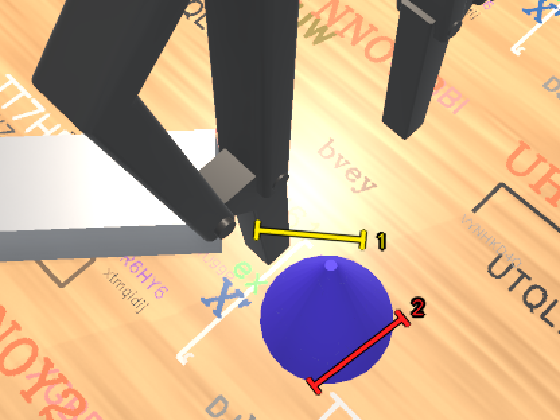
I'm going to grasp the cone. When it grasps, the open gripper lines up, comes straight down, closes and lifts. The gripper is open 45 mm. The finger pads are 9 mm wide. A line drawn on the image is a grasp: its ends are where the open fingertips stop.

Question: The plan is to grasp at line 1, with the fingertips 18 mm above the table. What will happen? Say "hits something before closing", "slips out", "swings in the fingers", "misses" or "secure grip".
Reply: misses
